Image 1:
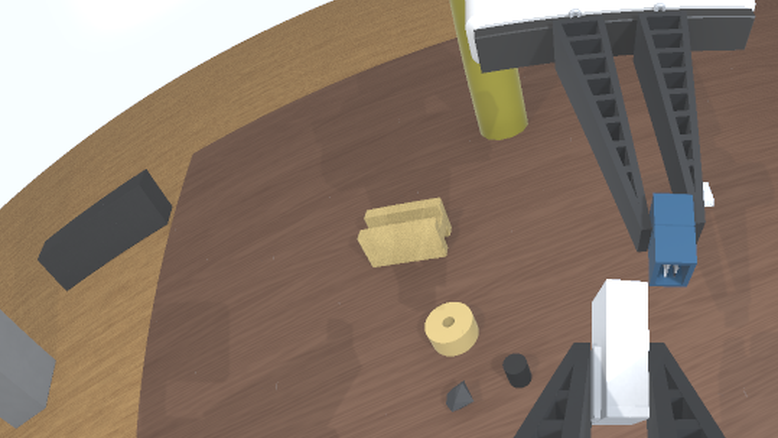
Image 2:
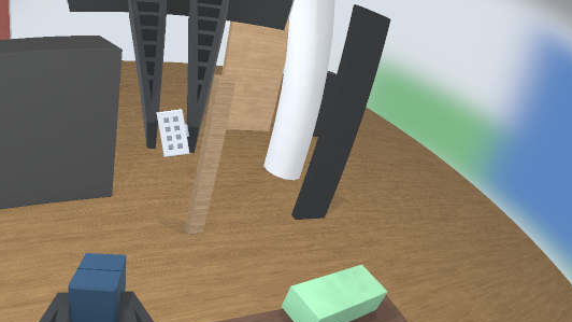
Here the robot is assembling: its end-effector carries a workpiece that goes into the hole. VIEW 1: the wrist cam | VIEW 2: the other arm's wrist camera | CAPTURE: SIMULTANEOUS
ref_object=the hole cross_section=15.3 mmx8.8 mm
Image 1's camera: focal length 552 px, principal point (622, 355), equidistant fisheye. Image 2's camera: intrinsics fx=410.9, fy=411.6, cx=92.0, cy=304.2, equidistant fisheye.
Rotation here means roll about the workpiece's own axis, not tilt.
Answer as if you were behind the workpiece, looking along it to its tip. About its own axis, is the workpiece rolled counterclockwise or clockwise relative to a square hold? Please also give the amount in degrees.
clockwise, 14 deg

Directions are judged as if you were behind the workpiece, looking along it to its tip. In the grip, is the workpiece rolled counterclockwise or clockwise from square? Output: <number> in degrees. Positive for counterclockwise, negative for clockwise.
-14

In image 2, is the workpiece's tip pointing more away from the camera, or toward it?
toward

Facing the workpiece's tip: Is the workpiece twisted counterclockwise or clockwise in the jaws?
counterclockwise

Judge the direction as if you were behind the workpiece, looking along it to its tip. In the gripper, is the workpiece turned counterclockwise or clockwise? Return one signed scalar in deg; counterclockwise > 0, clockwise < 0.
-14
